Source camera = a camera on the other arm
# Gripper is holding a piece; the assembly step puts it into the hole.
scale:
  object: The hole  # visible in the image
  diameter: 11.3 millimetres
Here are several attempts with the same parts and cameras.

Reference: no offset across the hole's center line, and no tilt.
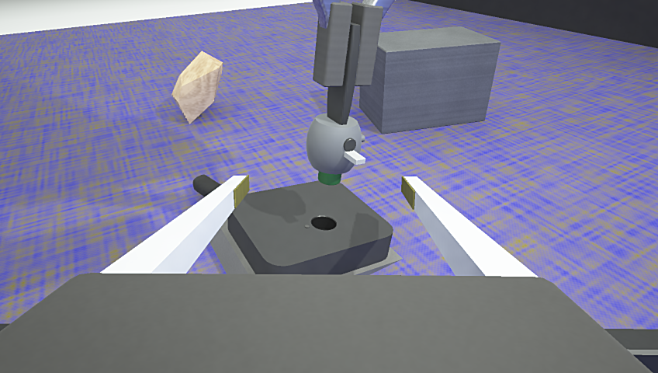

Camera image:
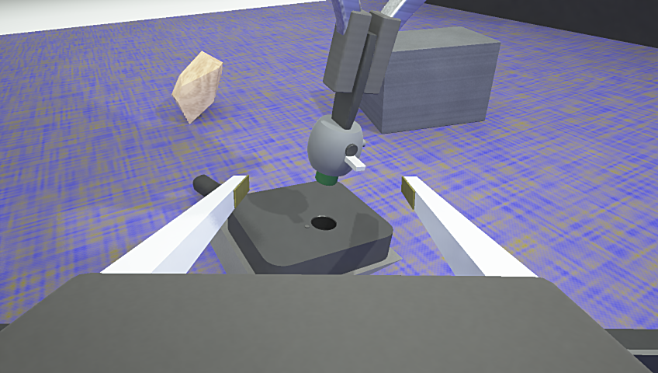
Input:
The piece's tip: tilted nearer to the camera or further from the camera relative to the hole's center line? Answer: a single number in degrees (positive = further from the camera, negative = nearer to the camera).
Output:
3
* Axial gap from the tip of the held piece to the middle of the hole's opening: 21 mm

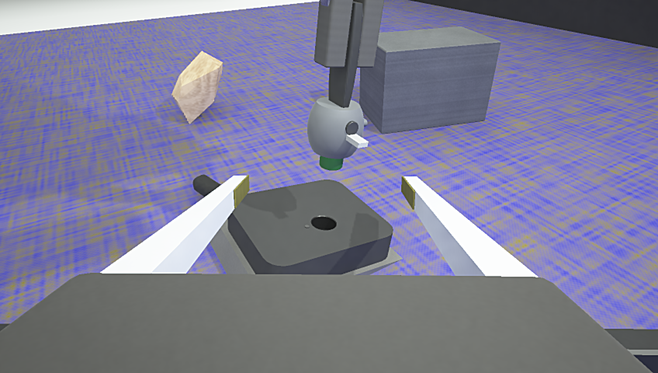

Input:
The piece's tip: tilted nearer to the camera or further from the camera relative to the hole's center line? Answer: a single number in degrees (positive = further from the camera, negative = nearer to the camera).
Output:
0
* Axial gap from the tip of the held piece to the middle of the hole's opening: 29 mm

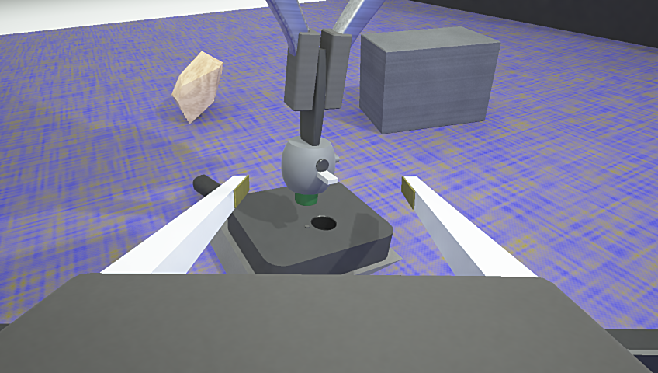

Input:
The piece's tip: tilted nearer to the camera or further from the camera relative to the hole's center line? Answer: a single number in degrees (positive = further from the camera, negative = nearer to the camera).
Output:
-3
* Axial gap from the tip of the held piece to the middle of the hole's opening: 12 mm

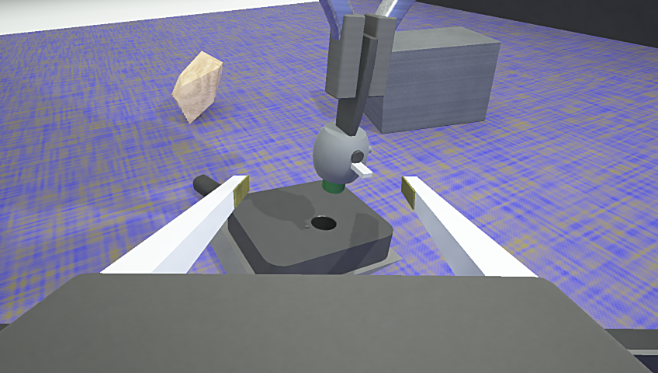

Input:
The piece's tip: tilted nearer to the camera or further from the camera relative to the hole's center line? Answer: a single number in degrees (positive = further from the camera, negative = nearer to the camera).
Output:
2
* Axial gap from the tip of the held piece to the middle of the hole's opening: 19 mm

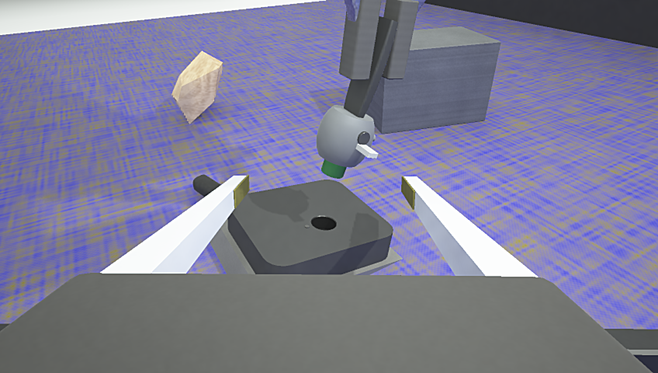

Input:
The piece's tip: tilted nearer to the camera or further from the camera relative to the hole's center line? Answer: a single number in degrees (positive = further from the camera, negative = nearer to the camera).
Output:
-6
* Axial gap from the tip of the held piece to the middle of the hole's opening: 26 mm
